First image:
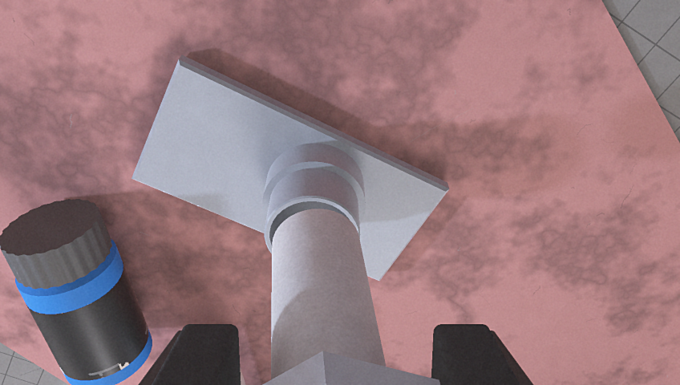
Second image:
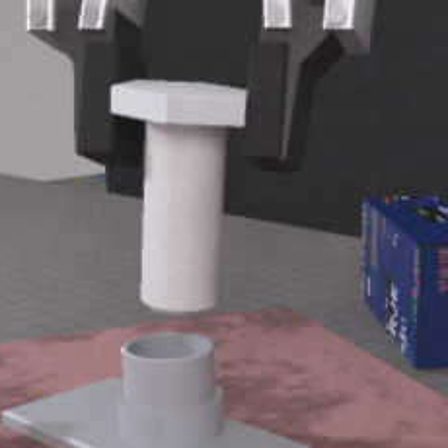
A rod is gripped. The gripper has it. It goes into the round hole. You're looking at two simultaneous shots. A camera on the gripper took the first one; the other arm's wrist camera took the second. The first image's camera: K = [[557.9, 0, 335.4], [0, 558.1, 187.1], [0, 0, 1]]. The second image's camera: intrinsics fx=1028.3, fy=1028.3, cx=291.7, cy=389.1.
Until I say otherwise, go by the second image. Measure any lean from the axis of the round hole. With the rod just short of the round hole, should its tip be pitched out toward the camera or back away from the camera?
Out toward the camera
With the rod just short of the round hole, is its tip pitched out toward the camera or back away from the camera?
Back away from the camera
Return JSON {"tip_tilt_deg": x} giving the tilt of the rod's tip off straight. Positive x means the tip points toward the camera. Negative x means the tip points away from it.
{"tip_tilt_deg": -1.9}
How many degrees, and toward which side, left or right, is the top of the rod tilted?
4.8 degrees, right
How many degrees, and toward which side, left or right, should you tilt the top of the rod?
4.8 degrees, left
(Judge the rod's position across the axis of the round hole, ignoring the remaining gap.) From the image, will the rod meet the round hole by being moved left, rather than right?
Yes
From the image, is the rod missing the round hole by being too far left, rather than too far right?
No
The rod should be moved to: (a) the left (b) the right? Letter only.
a
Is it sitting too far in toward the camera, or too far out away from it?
Too far out away from it
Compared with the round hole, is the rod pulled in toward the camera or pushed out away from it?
Pushed out
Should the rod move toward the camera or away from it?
toward
